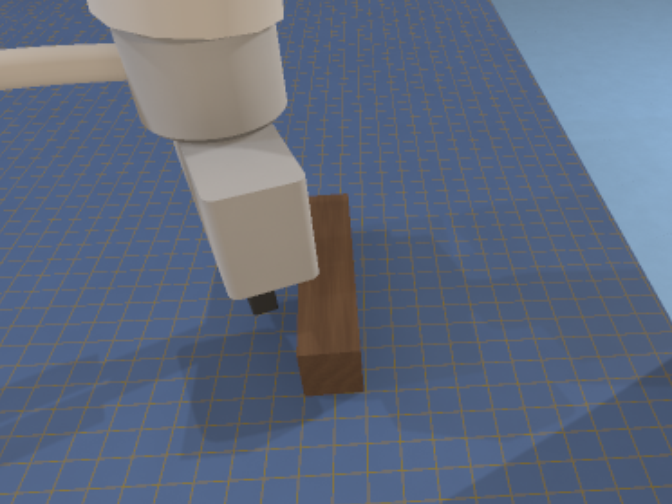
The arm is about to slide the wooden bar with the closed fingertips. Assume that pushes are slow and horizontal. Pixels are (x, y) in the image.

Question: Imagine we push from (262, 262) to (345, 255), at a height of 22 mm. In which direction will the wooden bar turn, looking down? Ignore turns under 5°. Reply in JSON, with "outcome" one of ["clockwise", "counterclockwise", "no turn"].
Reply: {"outcome": "clockwise"}
